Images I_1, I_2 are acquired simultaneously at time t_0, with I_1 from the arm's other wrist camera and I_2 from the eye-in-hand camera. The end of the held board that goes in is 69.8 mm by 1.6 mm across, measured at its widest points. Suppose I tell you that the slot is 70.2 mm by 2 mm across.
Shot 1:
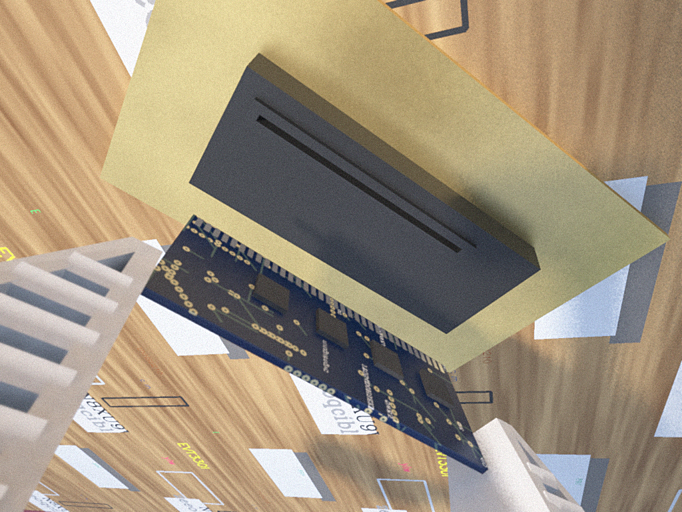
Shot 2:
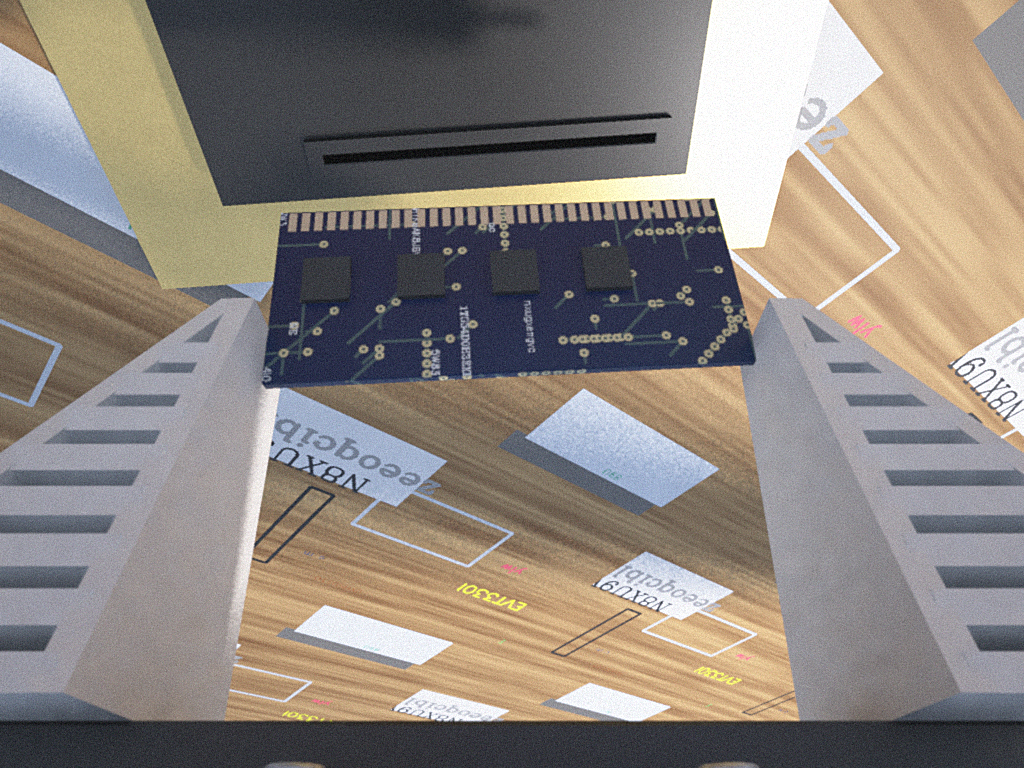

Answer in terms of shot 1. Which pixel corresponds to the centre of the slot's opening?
(366, 190)
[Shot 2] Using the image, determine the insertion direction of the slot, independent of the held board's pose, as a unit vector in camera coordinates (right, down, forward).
[-0.07, -0.69, 0.72]
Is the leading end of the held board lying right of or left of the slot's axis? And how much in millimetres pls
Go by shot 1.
Left, 3.6 mm
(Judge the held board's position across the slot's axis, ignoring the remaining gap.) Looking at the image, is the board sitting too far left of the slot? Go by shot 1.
Yes
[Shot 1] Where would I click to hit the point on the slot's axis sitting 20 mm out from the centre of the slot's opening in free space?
(358, 233)
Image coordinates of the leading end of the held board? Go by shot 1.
(329, 299)
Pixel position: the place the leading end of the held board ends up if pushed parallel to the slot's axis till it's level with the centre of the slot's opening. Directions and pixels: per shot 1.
(350, 205)
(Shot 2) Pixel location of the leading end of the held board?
(501, 207)
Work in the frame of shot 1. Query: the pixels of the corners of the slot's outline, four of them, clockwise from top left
(262, 117), (459, 248), (454, 252), (259, 123)
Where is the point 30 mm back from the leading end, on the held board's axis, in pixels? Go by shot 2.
(514, 371)
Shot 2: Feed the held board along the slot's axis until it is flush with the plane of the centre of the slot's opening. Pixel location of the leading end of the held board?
(490, 114)
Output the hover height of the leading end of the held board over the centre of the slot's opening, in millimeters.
38.0 mm
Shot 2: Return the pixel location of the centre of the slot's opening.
(490, 149)
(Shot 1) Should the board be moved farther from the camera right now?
No
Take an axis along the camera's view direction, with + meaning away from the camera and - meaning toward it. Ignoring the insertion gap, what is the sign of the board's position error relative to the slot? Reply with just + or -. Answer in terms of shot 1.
+
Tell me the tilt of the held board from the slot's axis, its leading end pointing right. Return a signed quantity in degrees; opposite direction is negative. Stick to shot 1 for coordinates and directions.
-9
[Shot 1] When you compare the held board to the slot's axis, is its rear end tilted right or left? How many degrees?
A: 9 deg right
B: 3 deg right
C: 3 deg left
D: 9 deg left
A
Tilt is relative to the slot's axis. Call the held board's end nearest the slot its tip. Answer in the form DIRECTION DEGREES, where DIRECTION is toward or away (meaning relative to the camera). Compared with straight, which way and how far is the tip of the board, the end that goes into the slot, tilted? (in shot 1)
away 18
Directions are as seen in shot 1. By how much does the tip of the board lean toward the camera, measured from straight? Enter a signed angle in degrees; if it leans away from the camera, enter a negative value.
-18°
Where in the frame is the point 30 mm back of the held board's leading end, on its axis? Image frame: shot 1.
(336, 391)
